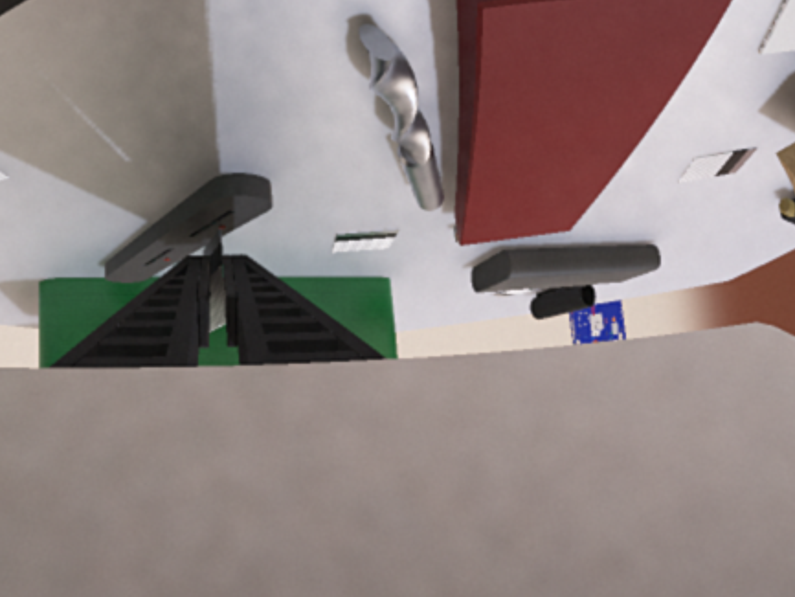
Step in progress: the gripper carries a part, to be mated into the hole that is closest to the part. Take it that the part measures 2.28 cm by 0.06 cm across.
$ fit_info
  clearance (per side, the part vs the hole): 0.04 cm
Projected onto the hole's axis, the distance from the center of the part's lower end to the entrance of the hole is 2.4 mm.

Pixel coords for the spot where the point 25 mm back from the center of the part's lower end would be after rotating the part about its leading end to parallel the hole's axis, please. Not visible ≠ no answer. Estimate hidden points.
(215, 325)
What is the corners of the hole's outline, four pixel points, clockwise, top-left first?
(189, 236), (229, 210), (234, 211), (193, 236)
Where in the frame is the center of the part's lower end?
(211, 240)
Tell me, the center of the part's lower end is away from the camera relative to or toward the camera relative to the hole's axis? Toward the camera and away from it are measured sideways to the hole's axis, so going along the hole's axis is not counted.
Away
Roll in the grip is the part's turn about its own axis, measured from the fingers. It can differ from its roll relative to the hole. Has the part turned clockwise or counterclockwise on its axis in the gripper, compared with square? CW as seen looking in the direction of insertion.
Clockwise
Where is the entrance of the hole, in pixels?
(210, 224)
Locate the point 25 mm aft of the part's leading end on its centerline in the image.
(217, 325)
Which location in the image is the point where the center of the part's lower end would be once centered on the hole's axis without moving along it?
(210, 232)
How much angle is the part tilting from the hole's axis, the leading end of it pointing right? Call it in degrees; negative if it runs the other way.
-2
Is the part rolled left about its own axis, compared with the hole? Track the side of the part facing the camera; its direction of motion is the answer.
Yes
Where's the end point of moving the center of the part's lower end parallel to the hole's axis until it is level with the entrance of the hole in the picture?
(210, 232)
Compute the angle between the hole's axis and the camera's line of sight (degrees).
72 degrees
